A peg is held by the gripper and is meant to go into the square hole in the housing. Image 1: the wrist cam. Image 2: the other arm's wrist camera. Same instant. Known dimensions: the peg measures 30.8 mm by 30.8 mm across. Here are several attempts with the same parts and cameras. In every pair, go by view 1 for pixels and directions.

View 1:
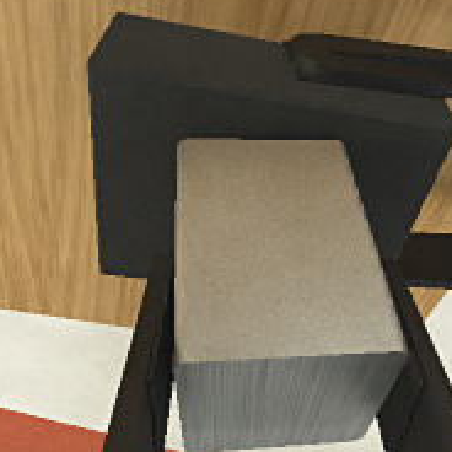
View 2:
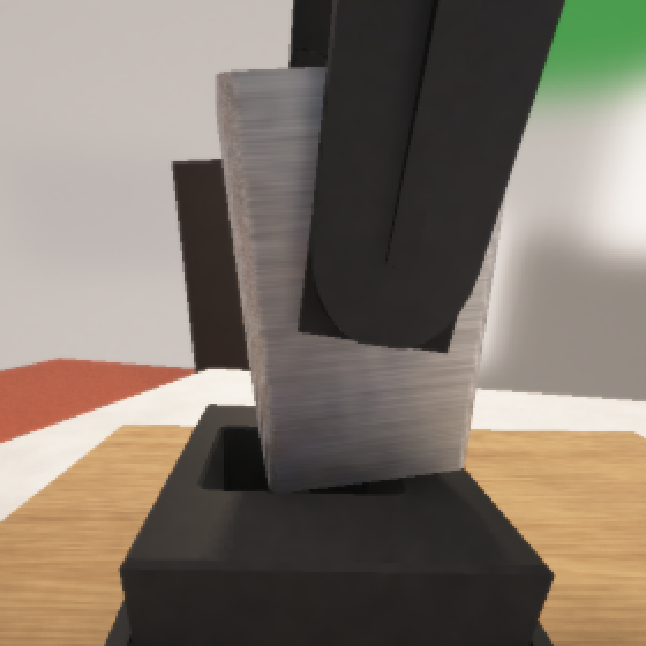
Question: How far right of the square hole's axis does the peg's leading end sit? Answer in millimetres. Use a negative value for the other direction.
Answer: 2
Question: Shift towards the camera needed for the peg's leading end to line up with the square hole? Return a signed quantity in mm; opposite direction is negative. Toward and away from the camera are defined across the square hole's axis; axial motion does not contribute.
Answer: -8
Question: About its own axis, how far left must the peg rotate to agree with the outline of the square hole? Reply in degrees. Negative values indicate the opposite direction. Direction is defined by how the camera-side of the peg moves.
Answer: -6
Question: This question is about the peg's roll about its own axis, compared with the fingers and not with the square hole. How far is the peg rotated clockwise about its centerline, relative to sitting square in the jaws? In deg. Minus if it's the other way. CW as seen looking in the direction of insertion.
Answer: 0
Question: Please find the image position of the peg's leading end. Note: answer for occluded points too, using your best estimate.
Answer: [258, 202]
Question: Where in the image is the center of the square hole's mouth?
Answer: [250, 225]

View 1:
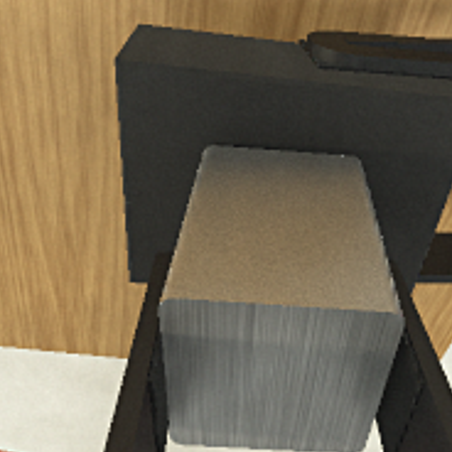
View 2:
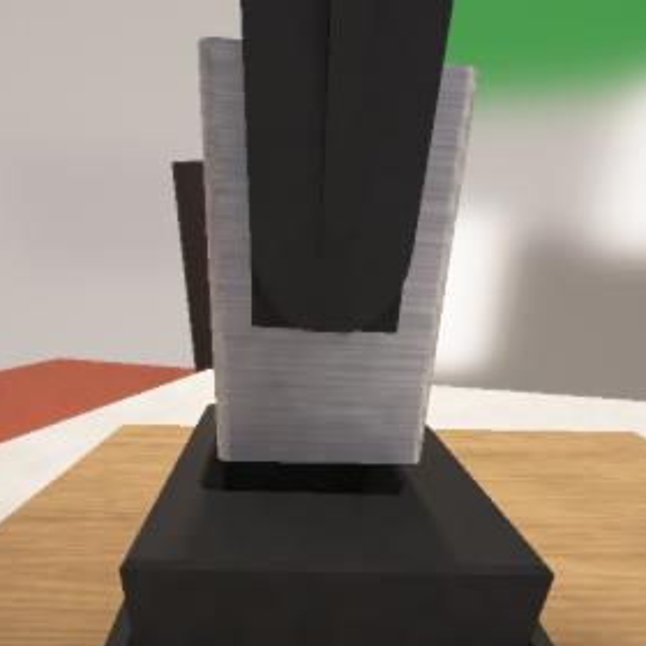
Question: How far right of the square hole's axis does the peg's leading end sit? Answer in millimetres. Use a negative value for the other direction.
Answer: 0
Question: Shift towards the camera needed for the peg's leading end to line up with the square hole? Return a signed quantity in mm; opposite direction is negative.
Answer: -2
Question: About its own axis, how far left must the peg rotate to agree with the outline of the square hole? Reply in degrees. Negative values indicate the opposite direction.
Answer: -3
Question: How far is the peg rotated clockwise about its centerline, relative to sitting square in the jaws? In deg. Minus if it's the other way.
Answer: 0
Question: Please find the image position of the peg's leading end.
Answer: [277, 219]
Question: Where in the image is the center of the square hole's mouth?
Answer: [278, 219]
